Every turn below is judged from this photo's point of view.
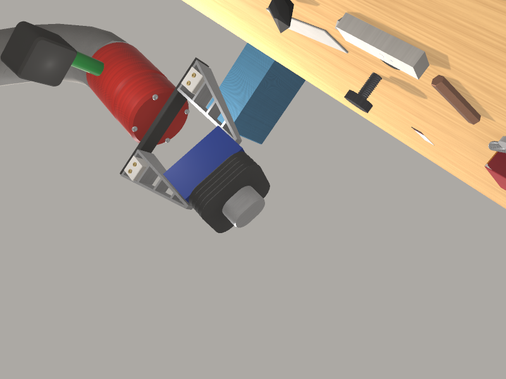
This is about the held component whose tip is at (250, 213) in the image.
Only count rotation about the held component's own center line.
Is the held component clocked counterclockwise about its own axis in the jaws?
no
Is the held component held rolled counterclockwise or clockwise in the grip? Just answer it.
clockwise
